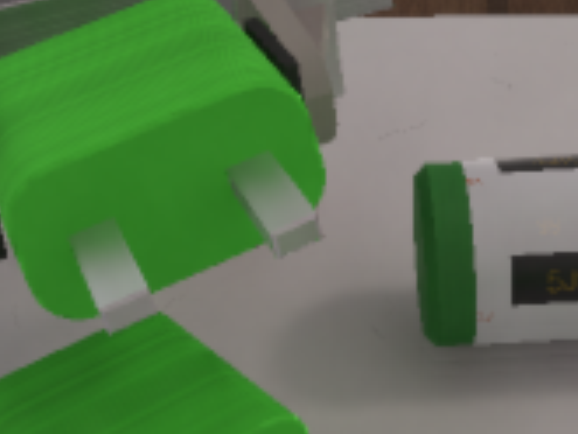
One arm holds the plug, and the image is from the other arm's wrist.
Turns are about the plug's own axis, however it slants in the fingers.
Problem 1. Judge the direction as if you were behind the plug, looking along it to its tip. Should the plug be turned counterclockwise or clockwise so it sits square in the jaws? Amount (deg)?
8° counterclockwise
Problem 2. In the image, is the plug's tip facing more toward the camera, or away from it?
Toward
